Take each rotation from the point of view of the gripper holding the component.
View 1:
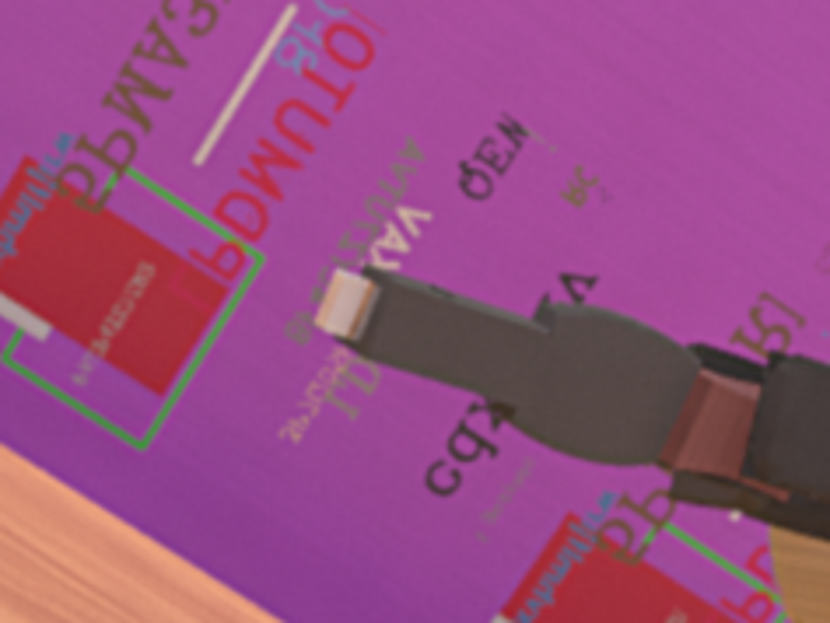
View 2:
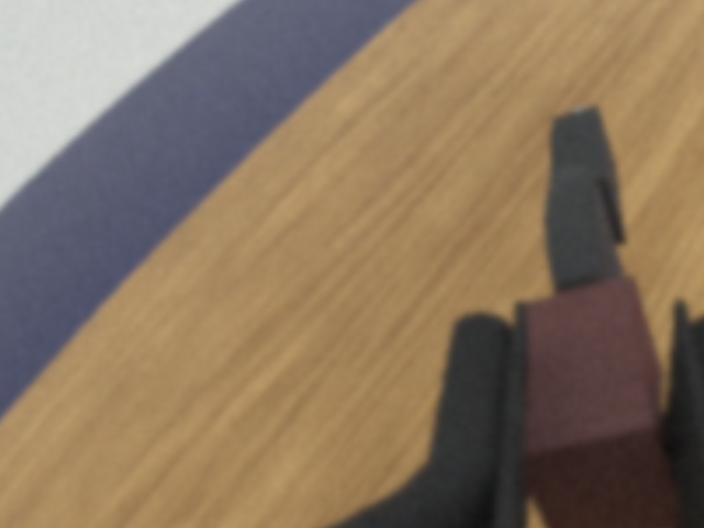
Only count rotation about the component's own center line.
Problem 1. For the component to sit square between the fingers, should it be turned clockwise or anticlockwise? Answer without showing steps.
Clockwise
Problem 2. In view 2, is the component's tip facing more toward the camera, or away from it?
Away
